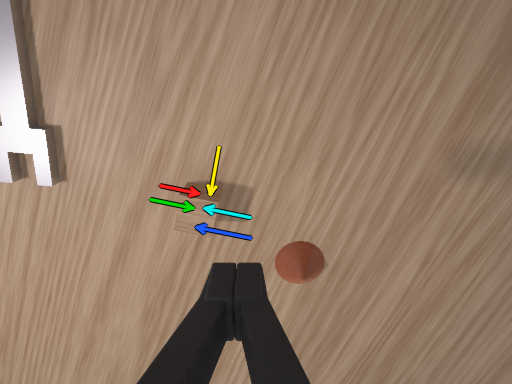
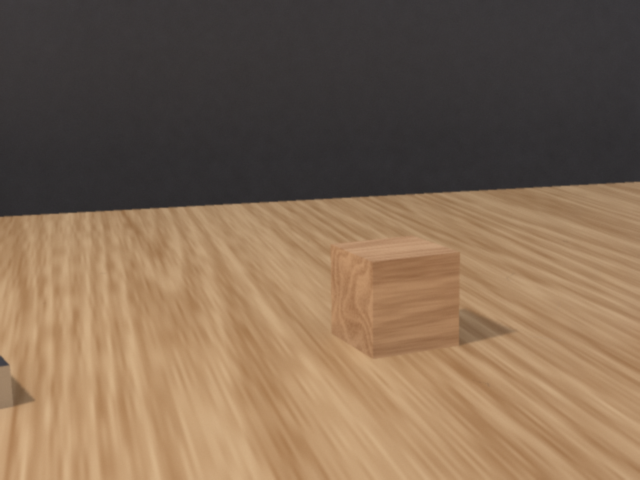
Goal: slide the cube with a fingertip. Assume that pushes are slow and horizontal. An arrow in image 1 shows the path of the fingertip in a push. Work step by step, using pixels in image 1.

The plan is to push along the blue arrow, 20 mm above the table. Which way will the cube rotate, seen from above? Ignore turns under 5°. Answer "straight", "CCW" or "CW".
Center of mass: (199, 208)
Path: (250, 238) to (196, 227)
Looking along the push, its line passes 15 mm left of the center of mass.
Pushing on the left turns it clockwise.
Answer: CW
